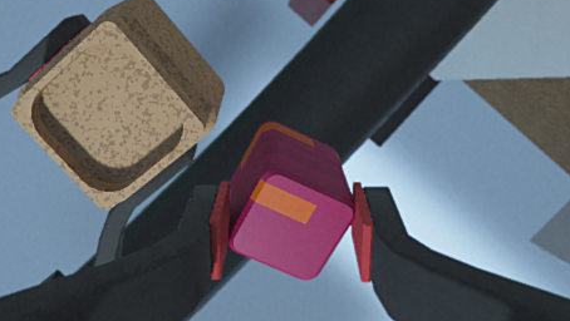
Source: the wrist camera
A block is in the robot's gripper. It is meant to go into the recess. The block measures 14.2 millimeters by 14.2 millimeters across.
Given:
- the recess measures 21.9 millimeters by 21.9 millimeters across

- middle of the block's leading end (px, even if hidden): (283, 169)
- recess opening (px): (106, 120)
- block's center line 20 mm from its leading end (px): (292, 228)
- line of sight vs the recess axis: 21 degrees
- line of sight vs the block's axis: 24 degrees
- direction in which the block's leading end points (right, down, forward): [0.04, -0.42, 0.91]
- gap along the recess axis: 2.7 mm
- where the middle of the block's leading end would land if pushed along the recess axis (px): (283, 164)
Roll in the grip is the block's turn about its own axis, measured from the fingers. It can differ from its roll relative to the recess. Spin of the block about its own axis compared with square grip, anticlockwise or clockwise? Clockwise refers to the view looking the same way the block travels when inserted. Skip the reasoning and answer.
clockwise
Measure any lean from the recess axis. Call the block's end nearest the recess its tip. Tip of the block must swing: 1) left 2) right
2
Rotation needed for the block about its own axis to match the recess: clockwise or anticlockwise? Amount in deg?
clockwise, 24 degrees
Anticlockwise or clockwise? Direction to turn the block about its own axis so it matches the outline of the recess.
clockwise
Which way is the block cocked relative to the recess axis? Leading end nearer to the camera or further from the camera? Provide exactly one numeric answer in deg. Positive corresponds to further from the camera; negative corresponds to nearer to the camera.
-2
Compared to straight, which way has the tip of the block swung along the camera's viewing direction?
Toward the camera
